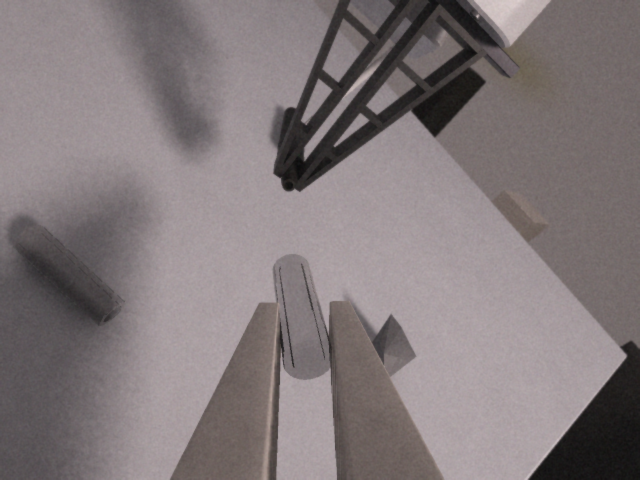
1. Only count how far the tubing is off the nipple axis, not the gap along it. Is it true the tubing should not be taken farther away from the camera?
Yes
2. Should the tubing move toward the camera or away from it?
toward
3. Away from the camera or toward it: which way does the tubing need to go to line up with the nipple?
toward
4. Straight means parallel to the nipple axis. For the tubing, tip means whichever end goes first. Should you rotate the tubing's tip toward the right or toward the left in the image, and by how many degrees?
Toward the right, 6.4°
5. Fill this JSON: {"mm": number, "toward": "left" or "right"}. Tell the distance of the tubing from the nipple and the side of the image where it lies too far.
{"mm": 2.5, "toward": "right"}
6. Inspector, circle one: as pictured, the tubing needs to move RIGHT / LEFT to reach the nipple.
Left
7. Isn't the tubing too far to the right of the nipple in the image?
Yes
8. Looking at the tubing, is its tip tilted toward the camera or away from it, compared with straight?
away
